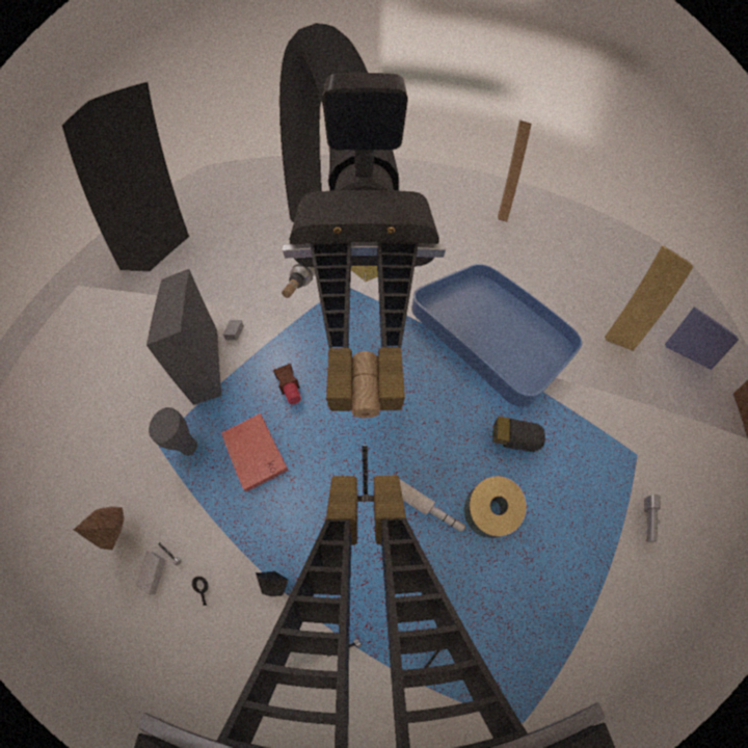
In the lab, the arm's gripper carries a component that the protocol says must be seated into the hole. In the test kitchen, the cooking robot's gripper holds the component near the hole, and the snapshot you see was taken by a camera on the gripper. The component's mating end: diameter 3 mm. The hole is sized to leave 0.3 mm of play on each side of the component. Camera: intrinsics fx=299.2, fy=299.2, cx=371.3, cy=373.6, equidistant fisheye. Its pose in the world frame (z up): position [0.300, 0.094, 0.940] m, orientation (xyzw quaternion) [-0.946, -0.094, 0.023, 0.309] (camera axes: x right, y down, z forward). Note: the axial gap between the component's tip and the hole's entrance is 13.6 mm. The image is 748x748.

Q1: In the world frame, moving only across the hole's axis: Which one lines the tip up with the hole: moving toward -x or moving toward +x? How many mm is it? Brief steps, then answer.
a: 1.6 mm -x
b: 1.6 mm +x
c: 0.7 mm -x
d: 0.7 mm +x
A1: Move to the right ≈ 0.6 mm, along [0.98, 0.21, 0.00]
Move further from the camera ≈ -3.9 mm, along [-0.03, 0.15, -0.99]
x: 0.6 × 0.98 + -3.9 × -0.03 = 0.7 mm
Final answer: d
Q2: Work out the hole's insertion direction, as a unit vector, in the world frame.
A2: [-0.21, 0.97, 0.15]
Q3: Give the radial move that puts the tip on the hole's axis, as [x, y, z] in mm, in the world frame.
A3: [0.7, -0.4, 3.8]
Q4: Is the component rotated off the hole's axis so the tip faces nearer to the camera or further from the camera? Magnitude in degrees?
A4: 3° nearer
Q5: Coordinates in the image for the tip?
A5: (364, 445)
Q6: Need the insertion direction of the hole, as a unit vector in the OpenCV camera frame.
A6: [-0.02, -0.89, 0.46]
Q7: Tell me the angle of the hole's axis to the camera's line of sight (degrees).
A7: 70
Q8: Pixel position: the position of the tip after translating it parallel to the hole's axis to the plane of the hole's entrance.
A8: (364, 416)
